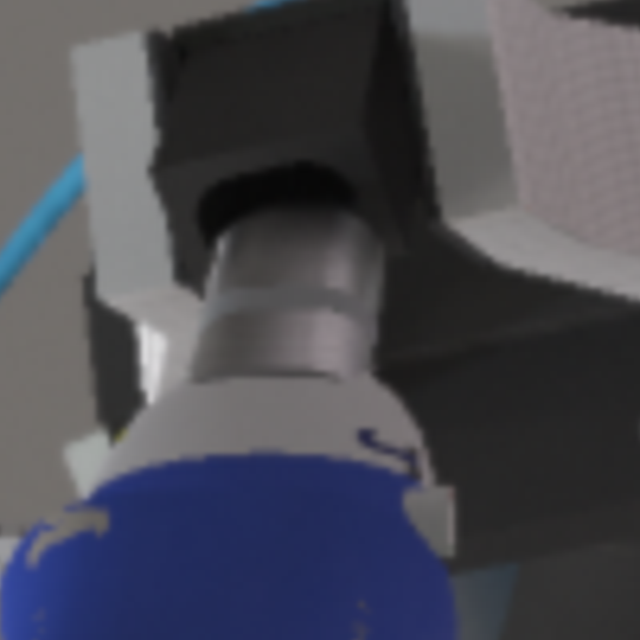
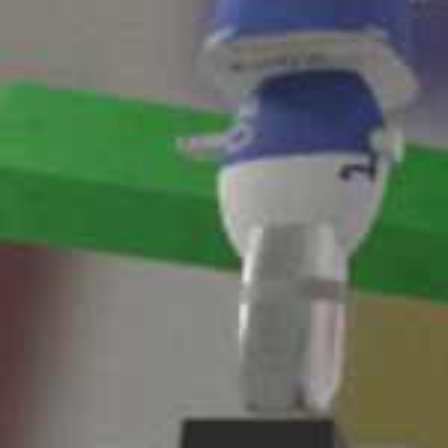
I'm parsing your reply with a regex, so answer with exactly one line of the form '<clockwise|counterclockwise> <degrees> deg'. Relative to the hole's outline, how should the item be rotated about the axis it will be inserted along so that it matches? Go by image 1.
counterclockwise 14 deg
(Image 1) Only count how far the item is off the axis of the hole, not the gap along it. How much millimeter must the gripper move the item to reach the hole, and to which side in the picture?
2.5 mm to the left
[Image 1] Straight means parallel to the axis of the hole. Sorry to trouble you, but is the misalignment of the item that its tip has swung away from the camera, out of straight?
No
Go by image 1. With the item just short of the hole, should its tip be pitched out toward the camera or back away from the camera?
Back away from the camera
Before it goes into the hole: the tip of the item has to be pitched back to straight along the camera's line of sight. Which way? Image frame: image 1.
Away from the lens
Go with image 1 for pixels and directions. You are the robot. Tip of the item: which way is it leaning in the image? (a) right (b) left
b
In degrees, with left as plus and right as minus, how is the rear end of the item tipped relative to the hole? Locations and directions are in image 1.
-2°
